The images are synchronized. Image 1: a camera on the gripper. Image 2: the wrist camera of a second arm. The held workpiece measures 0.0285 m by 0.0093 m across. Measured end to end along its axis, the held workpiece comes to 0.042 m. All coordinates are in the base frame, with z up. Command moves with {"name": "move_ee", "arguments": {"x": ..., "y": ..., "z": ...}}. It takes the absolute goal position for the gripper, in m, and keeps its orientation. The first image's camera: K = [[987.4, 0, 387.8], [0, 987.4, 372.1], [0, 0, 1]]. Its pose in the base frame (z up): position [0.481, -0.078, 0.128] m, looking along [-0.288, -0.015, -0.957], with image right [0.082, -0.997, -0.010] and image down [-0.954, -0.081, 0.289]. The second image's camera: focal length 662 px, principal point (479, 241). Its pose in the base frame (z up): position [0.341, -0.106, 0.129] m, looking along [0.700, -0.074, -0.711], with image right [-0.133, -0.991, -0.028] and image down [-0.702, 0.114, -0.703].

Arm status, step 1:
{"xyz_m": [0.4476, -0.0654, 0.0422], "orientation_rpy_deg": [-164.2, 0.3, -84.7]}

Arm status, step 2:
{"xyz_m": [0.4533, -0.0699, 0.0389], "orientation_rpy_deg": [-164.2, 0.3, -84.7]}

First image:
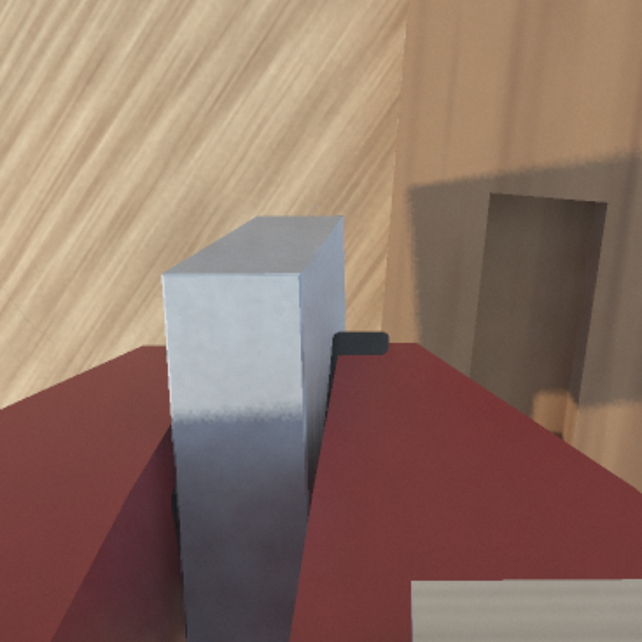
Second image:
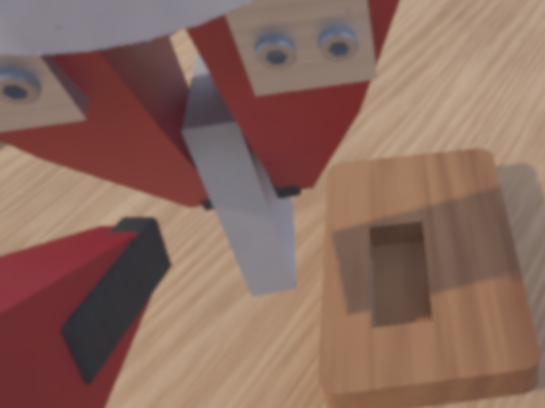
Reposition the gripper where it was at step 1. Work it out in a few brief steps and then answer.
Now at [0.4533, -0.0699, 0.0389]
Move by [-0.0057, 0.0045, 0.0033]
x: 0.4533 - 0.0057 = 0.4476
y: -0.0699 + 0.0045 = -0.0654
z: 0.0389 + 0.0033 = 0.0422
So: {"name": "move_ee", "arguments": {"x": 0.4476, "y": -0.0654, "z": 0.0422}}
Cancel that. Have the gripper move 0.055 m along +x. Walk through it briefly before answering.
Now at [0.4533, -0.0699, 0.0389]
Move by [0.0550, 0.0000, 0.0000]
x: 0.4533 + 0.0550 = 0.5083
y: -0.0699 + 0.0000 = -0.0699
z: 0.0389 + 0.0000 = 0.0389
So: {"name": "move_ee", "arguments": {"x": 0.5083, "y": -0.0699, "z": 0.0389}}
